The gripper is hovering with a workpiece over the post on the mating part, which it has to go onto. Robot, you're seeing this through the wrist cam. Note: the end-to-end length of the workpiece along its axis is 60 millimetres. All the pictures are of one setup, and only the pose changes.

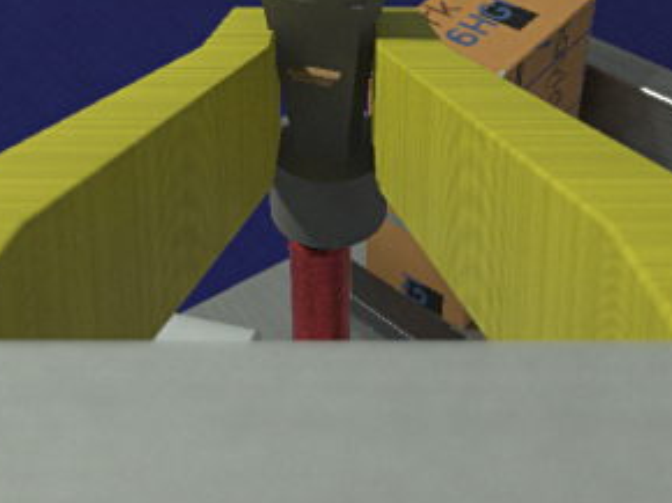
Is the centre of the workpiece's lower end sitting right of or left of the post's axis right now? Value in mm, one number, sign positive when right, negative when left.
+1.5
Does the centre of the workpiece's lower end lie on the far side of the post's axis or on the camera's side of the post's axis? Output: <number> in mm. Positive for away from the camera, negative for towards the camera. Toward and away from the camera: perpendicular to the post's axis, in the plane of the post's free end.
-0.7
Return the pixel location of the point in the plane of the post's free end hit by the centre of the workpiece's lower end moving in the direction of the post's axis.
(329, 235)
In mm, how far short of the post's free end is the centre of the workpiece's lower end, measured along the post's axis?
5.6 mm

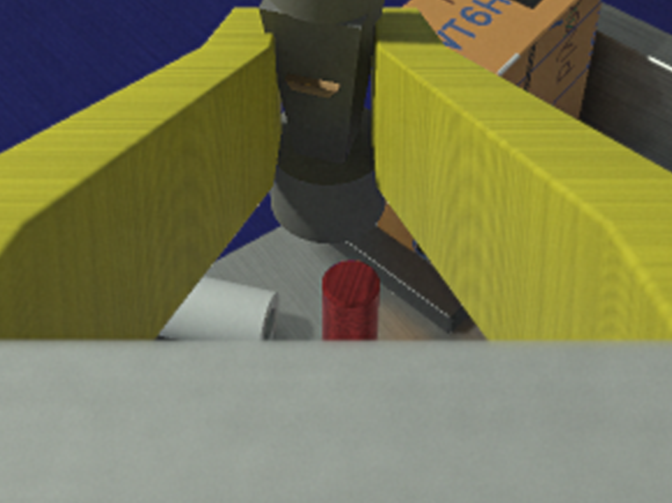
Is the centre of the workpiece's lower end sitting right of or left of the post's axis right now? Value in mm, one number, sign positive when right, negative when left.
-3.7
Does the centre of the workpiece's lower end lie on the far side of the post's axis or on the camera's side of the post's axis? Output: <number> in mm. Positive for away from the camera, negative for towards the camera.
+1.0
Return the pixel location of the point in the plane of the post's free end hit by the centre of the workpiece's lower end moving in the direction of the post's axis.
(328, 276)
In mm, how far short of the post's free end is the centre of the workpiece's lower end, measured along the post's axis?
19.1 mm

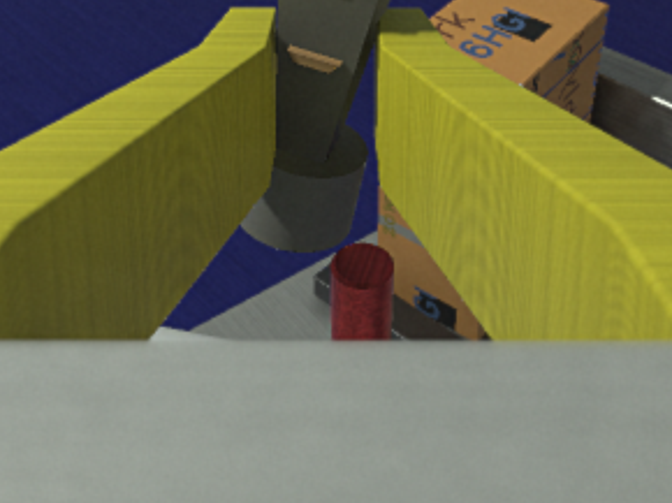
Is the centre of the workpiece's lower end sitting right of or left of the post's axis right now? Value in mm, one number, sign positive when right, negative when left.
-10.5
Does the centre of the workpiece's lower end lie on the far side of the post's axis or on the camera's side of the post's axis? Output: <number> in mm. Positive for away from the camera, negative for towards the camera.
+2.2
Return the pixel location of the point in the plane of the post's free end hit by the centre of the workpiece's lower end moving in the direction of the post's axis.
(293, 252)
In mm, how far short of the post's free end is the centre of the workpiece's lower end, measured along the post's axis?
7.6 mm

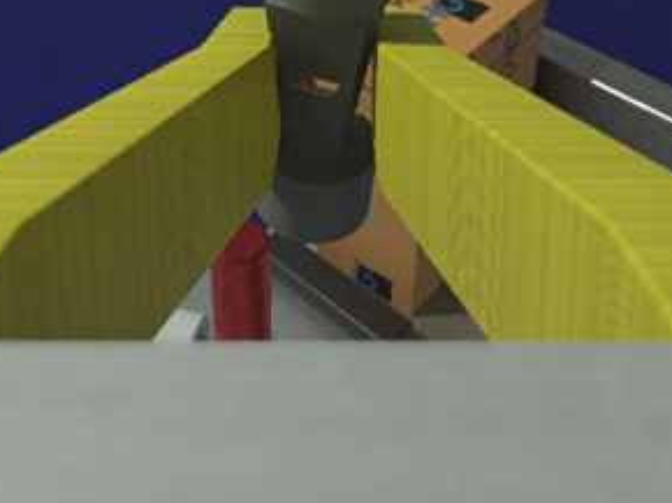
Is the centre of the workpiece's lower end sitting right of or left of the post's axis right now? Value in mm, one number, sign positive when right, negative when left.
+11.6
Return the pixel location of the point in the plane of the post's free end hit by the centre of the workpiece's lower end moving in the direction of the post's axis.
(312, 236)
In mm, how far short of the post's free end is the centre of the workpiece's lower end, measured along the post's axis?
7.9 mm

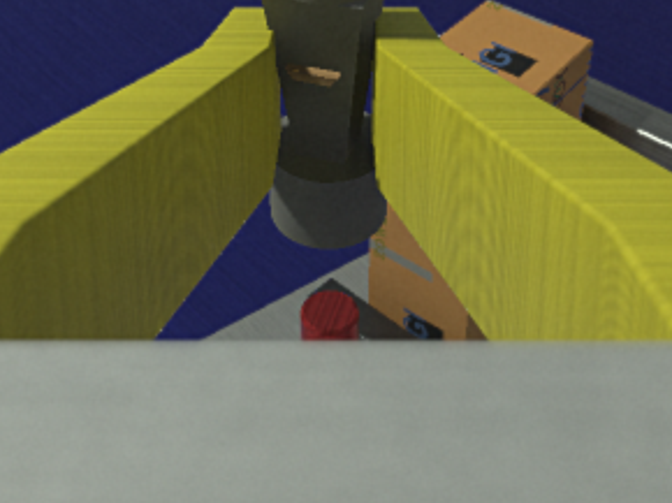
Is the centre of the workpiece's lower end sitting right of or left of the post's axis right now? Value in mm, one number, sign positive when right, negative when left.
0.0
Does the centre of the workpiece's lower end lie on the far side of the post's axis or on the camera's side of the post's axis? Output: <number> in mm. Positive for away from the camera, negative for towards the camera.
0.0
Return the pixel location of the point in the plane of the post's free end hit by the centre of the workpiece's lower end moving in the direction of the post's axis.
(329, 310)
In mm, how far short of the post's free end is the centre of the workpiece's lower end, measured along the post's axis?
22.6 mm

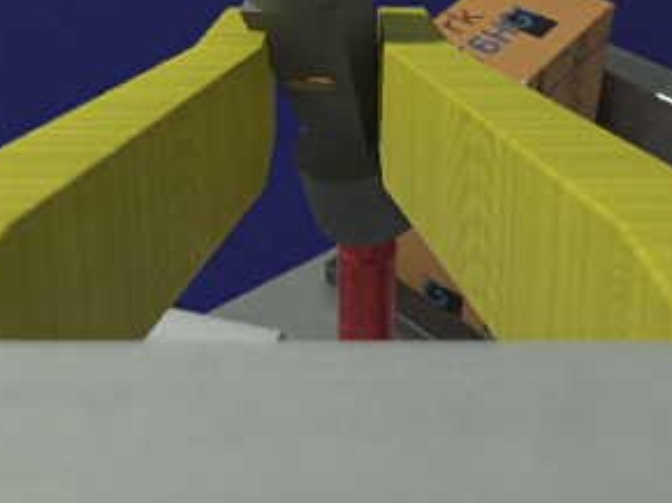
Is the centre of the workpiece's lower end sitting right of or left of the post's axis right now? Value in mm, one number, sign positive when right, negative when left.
+0.5
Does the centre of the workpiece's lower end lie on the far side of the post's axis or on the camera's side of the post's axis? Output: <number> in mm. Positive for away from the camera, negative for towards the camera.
-4.4
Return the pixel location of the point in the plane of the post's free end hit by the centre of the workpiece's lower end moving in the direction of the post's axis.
(369, 261)
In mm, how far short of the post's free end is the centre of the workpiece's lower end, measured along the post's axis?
12.3 mm

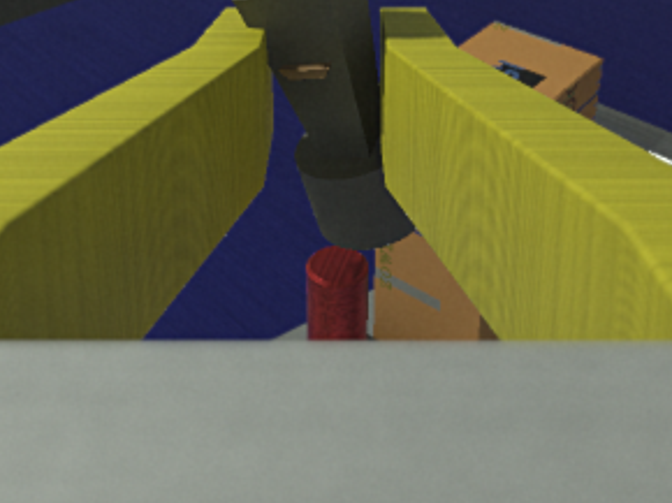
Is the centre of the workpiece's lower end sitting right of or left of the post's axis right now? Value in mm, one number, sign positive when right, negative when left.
+5.8
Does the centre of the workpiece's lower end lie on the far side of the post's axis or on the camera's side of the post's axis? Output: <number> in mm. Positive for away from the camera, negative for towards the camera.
+0.4
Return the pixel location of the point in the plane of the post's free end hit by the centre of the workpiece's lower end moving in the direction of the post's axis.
(374, 262)
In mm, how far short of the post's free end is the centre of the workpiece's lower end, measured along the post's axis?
10.0 mm

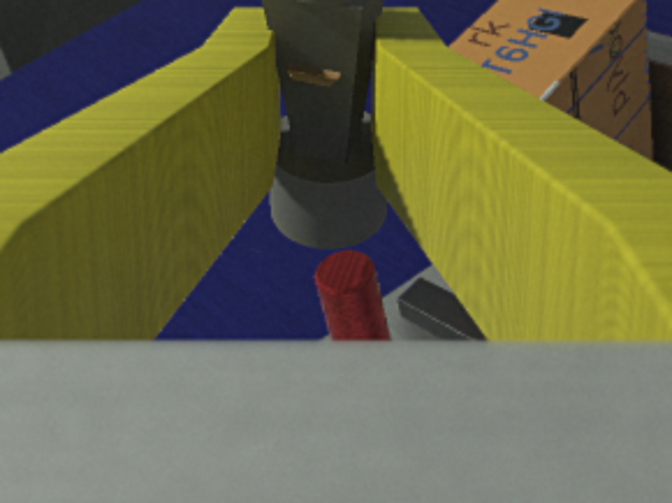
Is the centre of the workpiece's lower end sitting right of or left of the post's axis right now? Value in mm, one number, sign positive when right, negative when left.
+0.1
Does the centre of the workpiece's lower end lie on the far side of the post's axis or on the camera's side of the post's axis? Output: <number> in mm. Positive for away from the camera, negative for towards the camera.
0.0
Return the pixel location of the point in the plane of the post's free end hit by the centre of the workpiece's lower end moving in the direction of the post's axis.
(344, 269)
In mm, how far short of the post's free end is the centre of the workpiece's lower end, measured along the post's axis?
12.8 mm
